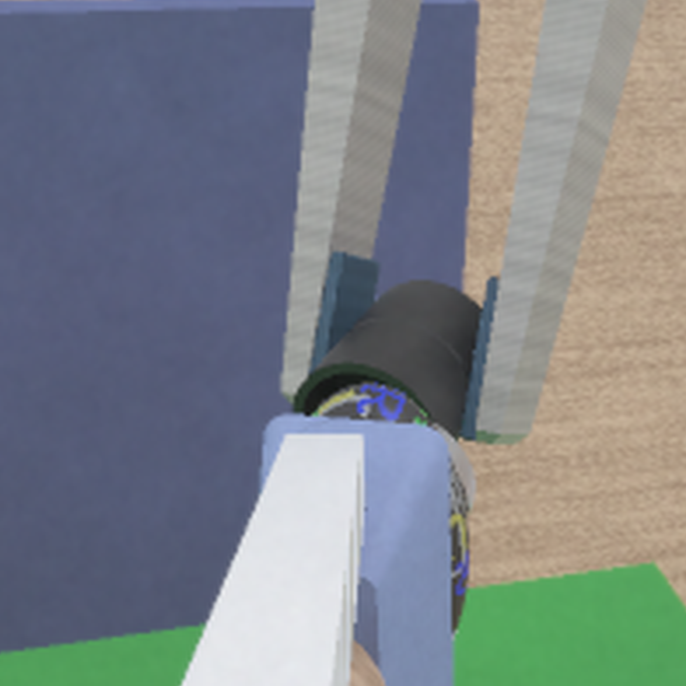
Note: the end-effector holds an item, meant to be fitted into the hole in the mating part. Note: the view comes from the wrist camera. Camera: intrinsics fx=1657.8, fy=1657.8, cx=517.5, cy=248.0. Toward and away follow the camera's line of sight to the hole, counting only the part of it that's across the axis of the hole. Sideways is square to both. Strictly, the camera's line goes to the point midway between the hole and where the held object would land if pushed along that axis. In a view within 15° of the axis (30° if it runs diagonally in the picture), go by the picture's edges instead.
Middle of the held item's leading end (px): (407, 471)
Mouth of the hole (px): (364, 434)
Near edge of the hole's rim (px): (397, 390)
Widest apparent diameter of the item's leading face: 127 px
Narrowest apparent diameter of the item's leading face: 108 px
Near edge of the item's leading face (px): (440, 427)
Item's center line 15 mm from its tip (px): (376, 542)
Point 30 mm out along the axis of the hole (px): (251, 575)
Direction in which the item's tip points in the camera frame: [0.16, -0.38, 0.91]
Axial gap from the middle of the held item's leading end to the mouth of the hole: 12 mm
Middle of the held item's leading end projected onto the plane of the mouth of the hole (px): (446, 418)
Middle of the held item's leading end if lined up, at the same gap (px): (322, 486)

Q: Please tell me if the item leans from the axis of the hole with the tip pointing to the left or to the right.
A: Left

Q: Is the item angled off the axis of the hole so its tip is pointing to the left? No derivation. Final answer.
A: Yes

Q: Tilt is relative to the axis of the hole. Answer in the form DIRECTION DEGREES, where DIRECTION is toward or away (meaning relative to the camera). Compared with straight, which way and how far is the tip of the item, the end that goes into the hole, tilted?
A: away 8.6

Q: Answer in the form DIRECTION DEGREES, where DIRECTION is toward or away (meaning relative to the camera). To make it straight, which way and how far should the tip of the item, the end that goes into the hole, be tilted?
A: toward 8.6

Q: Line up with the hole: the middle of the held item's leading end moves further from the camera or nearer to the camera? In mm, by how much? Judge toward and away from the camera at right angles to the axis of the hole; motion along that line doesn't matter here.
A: 10 mm further

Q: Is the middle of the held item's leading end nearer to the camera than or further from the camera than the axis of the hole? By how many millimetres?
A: 10 mm nearer
